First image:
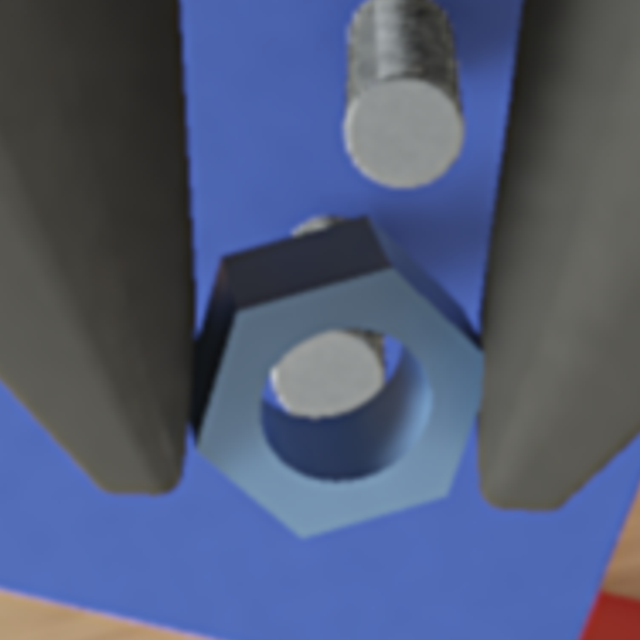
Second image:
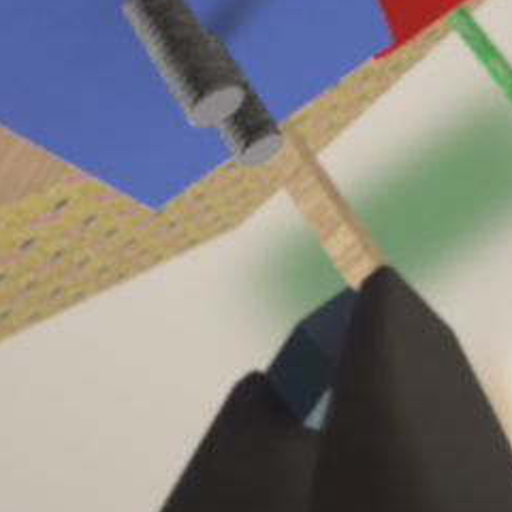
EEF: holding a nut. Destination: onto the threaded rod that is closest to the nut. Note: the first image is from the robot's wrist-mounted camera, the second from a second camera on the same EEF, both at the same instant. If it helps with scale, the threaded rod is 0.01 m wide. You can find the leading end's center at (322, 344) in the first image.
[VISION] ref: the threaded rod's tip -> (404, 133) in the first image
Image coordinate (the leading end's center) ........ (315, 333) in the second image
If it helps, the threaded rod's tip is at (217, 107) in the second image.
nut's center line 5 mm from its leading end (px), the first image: (335, 380)
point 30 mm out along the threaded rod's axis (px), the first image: (411, 289)
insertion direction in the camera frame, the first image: [0.01, -0.43, 0.90]
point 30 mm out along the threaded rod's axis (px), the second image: (318, 269)
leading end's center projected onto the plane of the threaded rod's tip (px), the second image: (195, 132)
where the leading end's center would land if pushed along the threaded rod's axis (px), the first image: (333, 144)

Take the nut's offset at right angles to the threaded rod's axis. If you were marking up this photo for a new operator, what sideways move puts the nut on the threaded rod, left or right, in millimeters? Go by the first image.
Right, 5.7 mm

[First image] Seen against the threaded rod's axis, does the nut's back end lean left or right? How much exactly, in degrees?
right, 11°

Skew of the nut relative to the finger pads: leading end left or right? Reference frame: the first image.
left

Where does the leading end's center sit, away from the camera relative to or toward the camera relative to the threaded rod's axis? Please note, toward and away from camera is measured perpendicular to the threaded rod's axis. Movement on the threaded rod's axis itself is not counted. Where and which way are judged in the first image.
away

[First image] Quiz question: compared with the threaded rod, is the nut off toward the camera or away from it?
Away from it

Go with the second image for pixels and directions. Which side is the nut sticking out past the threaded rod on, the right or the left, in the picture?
left

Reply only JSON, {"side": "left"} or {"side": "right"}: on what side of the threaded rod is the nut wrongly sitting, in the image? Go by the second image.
{"side": "left"}
